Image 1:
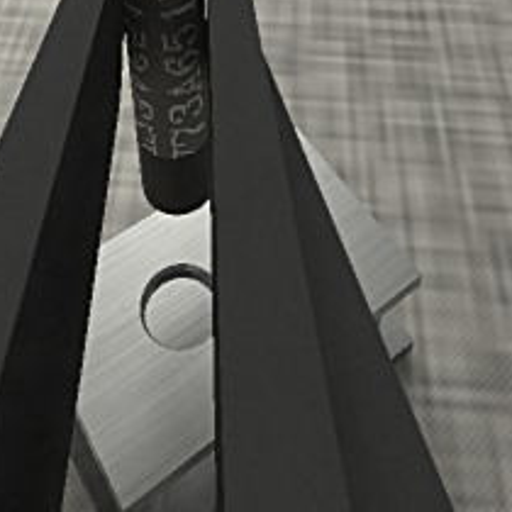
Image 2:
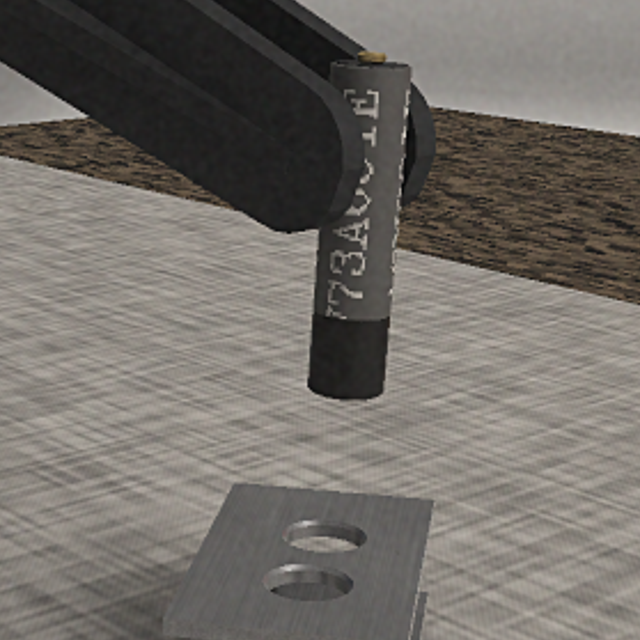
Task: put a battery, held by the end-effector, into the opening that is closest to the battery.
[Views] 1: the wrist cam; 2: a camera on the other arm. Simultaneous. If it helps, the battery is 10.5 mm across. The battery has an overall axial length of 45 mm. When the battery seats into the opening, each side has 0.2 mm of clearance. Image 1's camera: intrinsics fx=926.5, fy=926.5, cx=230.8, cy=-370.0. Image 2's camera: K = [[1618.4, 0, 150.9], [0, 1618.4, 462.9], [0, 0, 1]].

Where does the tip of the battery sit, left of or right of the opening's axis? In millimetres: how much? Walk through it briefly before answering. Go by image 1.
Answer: Tip at (179, 181), opening at (181, 305)
Gap along the axis ≈ 22.2 mm
Pushed straight in, it lands at (181, 287)
Its miss has a component of 0.8 px right
Scale that way ≈ 6.83 px/mm
Offset = 0.8 / 6.83 = 0.1 mm
Answer: Right, 0.1 mm
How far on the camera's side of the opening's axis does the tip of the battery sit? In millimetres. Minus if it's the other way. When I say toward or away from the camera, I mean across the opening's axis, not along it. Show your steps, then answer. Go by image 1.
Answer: Image 1: tip at (179, 181), opening at (181, 305)
Image 2: tip at (345, 391), opening at (324, 535)
Let g be the gap along the axis, d the offset away from image 1's camera, and s the offset to the right in image 1
s ≈ 0.1 mm
In image 1 it looks 14.0 mm out along the axis: 0.53 g + 0.85 d = 14.0
In image 2 it looks 20.0 mm out along the axis: 0.93 g - 0.23 d - 0.3 s = 20.0
Solving: g = 22.2 mm, d = 2.6 mm
Answer: -2.6
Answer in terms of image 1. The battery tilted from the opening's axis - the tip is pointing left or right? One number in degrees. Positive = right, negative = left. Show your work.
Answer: Tip at (179, 181)
30 mm back along its center line: (164, 15)
If it were straight, that would be at (176, 14)
The difference has a component of 11.7 px left
At about 7.89 px/mm, that's 11.7 / 7.89 = 1.5 mm
Its back end leans asin(1.5 / 30) = 3° that way, so its tip points right
Answer: 3
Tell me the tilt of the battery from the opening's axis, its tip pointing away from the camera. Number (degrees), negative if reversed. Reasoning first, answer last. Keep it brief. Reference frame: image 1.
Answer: Tip at (179, 181)
30 mm back along its center line: (164, 15)
If it were straight, that would be at (176, 14)
The difference has a component of 0.1 px toward the camera
At about 5.95 px/mm, that's 0.1 / 5.95 = 0.0 mm
Its back end leans asin(0.0 / 30) = 0° that way
Answer: 0
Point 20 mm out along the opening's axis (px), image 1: (179, 209)
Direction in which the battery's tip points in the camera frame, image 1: [0.04, 0.93, 0.38]
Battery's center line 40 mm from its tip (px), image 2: (368, 94)
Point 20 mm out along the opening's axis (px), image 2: (330, 402)
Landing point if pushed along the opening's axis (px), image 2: (337, 540)
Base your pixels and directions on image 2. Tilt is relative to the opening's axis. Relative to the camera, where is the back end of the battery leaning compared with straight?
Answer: Away from the camera
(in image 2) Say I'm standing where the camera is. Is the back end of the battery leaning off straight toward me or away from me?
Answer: Away
